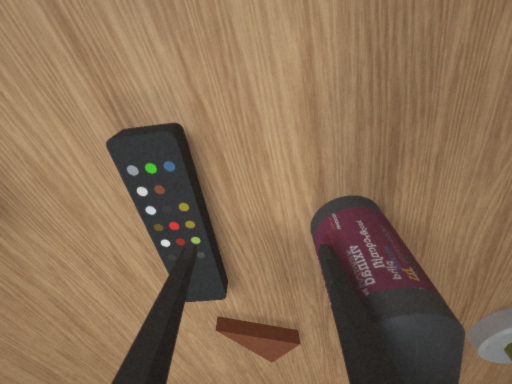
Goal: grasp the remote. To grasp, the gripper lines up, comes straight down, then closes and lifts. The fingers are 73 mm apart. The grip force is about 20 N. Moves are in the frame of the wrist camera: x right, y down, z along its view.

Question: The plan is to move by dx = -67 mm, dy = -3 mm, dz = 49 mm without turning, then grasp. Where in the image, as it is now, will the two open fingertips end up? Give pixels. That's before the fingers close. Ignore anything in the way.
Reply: [128, 231] and [219, 231]

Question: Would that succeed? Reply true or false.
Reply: true

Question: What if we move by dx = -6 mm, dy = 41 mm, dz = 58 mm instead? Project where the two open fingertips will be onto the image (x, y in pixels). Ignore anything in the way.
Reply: [206, 281] and [293, 281]

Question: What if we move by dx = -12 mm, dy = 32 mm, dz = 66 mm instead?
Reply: [201, 266] and [284, 267]

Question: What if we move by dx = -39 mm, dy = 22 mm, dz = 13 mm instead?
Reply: [141, 277] and [253, 277]

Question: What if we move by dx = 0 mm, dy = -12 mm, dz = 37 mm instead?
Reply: [208, 220] and [306, 220]
